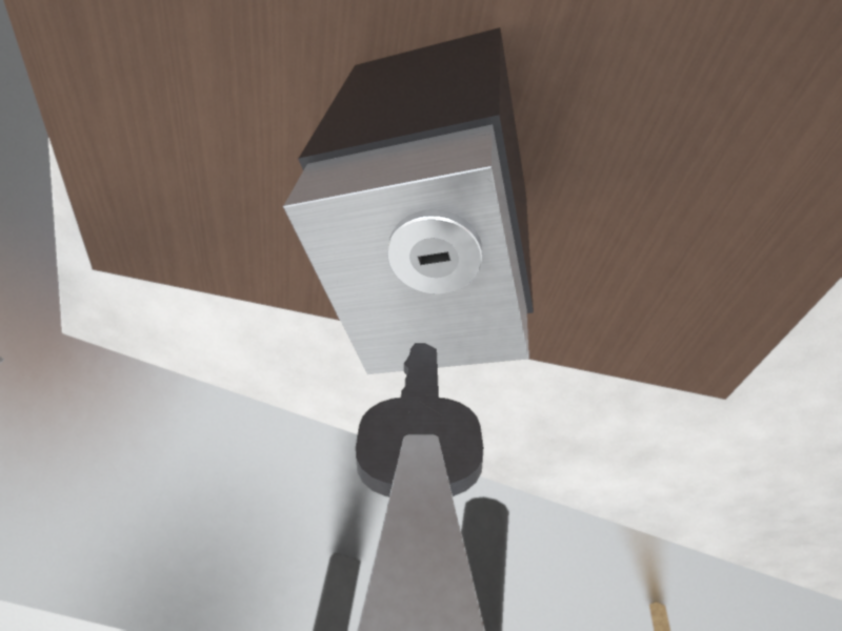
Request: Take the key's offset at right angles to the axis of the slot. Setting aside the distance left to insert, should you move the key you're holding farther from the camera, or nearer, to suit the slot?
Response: Nearer
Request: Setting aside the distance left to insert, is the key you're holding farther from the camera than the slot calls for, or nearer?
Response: Farther
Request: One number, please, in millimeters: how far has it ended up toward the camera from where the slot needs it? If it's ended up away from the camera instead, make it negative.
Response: -8 mm
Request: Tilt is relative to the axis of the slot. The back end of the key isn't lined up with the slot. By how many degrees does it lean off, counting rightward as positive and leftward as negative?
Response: +5°
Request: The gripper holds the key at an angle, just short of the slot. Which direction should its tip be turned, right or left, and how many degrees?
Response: Right, 5 degrees
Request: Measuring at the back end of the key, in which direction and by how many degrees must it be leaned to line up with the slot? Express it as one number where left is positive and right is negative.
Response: +5°
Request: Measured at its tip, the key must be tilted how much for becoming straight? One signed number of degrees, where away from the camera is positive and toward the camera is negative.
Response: -14°
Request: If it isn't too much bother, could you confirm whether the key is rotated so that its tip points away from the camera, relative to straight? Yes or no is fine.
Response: Yes
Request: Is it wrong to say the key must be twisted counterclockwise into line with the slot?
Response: No
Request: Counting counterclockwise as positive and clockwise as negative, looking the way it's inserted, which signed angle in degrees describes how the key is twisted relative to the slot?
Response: -15°
